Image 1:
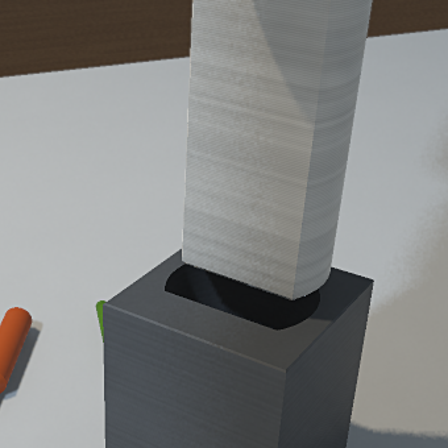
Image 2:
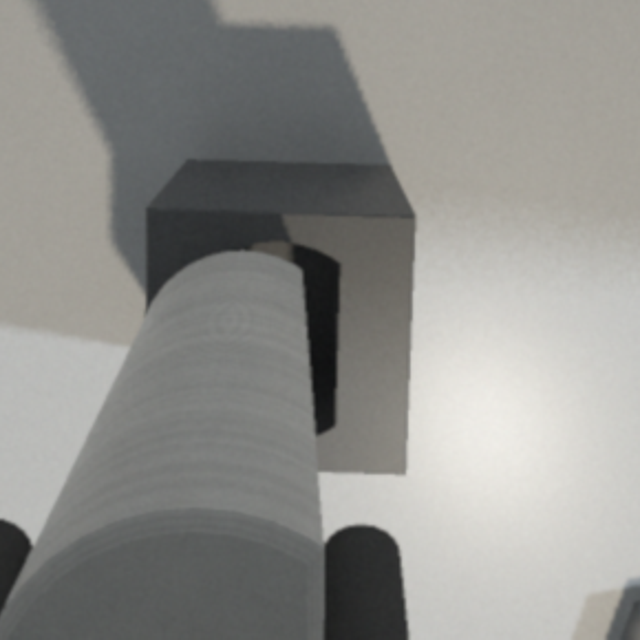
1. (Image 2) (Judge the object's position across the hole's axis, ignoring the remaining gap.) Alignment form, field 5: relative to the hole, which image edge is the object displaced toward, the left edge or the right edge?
Left edge

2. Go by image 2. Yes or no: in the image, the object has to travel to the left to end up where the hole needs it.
No

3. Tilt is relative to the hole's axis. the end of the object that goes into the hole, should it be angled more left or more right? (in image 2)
right

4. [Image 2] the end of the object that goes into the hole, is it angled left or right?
left

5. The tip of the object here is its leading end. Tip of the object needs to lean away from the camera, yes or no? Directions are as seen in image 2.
No

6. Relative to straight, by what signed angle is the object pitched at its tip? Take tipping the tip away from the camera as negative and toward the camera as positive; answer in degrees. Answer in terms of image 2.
-1.7°

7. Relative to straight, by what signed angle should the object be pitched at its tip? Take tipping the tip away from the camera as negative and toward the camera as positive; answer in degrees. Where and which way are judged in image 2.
+1.7°
